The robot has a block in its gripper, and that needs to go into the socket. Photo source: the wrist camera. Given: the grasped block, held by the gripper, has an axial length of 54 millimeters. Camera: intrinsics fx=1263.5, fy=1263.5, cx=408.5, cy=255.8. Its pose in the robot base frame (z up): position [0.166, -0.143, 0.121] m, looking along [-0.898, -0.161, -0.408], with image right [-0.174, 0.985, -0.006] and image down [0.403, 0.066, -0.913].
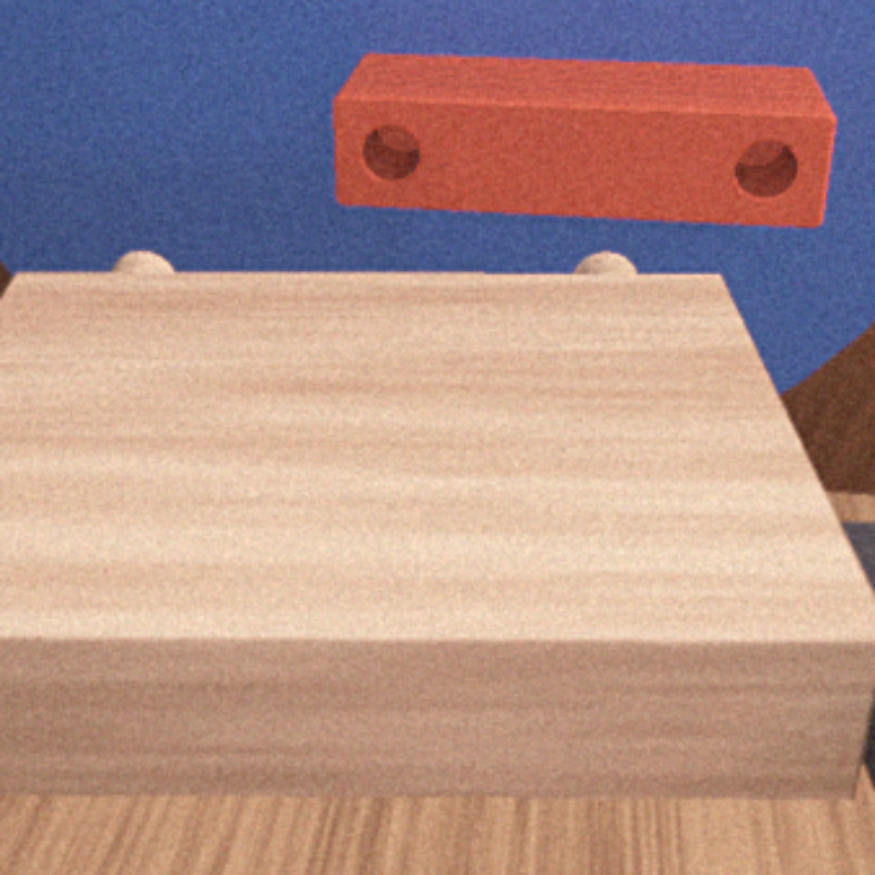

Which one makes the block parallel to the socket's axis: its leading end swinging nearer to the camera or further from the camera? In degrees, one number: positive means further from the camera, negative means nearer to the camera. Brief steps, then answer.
If it were straight, the block would be seen about 27° from end-on
It's seen about 27° from end-on
Its back end leans 27 - 27 = 0°
Answer: 0
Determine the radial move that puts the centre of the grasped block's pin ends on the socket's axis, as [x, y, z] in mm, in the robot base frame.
[-0.6, 18.0, 0.7]
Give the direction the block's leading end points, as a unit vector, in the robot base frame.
[-0.99, -0.17, 0.03]
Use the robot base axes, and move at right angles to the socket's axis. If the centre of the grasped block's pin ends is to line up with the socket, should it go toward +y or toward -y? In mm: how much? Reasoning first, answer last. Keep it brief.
Move to the right ≈ 17.5 mm, along [-0.03, 0.98, -0.20]
Move further from the camera ≈ -4.2 mm, along [0.01, -0.20, -0.98]
y: 17.5 × 0.98 + -4.2 × -0.2 = 18.0 mm
Answer: +y, 18.0 mm
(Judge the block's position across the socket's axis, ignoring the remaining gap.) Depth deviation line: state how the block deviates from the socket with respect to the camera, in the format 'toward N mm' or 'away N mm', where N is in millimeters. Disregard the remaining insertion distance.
away 4.2 mm
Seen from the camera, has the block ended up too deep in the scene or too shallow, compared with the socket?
Too deep
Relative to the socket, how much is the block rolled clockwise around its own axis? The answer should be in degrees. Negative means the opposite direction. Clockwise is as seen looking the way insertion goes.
0
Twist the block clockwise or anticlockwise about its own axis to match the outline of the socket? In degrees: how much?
0 degrees
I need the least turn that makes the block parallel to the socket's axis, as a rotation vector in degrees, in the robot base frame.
[0, -2, -8]
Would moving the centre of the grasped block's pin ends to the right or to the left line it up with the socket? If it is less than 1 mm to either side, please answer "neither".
right
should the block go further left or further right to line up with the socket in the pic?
further right
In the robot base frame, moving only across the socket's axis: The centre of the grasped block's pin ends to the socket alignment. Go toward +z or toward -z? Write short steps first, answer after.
Move to the right ≈ 17.5 mm, along [-0.03, 0.98, -0.20]
Move further from the camera ≈ -4.2 mm, along [0.01, -0.20, -0.98]
z: 17.5 × -0.2 + -4.2 × -0.98 = 0.6 mm
Answer: +z
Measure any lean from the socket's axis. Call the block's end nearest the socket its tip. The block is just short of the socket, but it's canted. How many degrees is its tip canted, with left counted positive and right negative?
+8°
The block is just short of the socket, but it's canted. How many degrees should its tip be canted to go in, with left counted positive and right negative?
-8°
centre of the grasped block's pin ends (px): (373, 279)
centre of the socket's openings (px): (574, 162)
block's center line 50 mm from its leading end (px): (344, 662)
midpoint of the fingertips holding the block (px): (352, 564)
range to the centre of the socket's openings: 14.8 cm
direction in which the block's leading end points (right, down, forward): [0.01, -0.43, 0.90]
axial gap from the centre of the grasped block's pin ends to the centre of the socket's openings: 33.1 mm
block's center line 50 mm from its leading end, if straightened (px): (229, 639)
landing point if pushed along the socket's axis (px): (420, 161)
